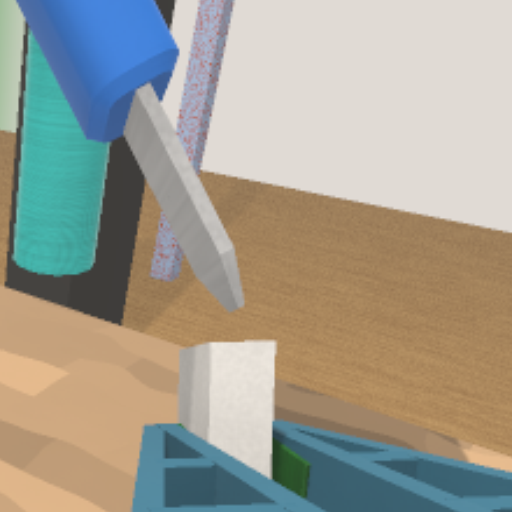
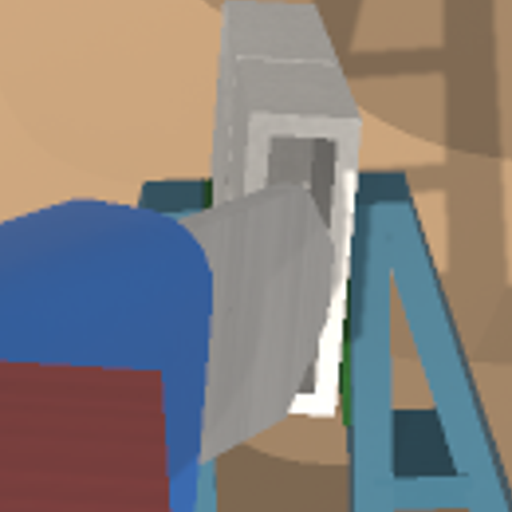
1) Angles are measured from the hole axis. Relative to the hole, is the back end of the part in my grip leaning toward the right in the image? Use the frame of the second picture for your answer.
No
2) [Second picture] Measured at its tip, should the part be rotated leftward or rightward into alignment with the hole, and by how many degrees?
Leftward, 25°
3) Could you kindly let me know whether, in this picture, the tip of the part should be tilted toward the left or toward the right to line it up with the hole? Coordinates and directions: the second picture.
The tip should be tilted toward the left.
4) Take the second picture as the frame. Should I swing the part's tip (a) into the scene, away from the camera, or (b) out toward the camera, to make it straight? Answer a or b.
b
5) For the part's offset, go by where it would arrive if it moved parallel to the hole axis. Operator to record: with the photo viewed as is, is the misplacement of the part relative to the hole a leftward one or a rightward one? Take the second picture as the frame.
Rightward
